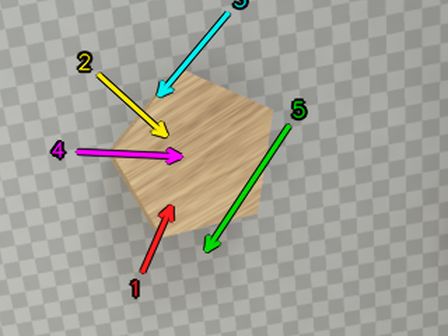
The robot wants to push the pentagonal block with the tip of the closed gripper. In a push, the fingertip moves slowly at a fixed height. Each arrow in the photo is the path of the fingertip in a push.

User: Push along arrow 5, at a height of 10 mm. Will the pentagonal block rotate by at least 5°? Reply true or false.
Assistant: true
